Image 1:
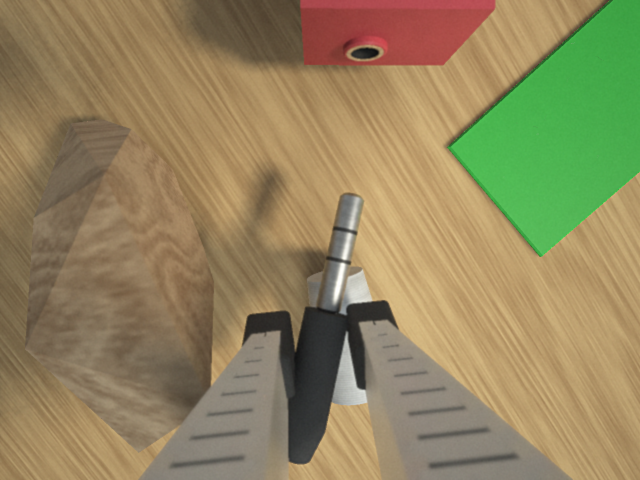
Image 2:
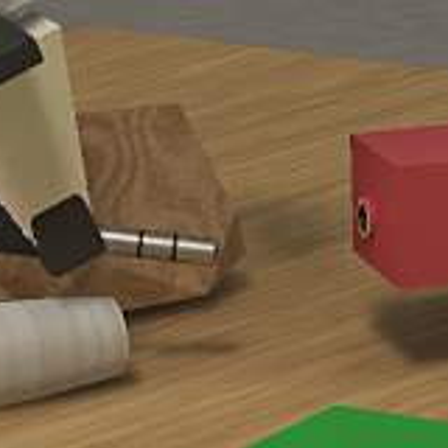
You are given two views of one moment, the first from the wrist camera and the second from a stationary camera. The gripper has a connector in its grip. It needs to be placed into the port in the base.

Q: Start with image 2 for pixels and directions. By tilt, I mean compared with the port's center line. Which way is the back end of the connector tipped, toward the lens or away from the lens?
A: Away from the lens

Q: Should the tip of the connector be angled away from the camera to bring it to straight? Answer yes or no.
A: yes

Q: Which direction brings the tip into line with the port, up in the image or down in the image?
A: up

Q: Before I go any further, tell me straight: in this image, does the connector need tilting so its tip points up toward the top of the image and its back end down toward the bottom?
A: Yes

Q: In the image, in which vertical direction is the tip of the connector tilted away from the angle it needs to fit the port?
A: Down

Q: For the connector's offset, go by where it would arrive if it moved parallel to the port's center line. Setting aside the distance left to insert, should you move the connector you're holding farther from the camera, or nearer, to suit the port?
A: Nearer

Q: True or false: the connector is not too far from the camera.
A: False
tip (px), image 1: (352, 195)
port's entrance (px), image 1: (365, 53)
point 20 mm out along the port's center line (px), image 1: (364, 141)
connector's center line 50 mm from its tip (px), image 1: (309, 393)
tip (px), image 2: (217, 252)
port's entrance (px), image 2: (362, 218)
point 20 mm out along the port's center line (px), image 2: (274, 227)
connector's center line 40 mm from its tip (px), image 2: (35, 231)
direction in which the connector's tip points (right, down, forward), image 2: [0.99, 0.12, 0.00]
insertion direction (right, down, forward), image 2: [0.98, -0.12, 0.15]
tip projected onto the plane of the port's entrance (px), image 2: (360, 237)
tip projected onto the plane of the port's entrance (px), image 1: (353, 61)
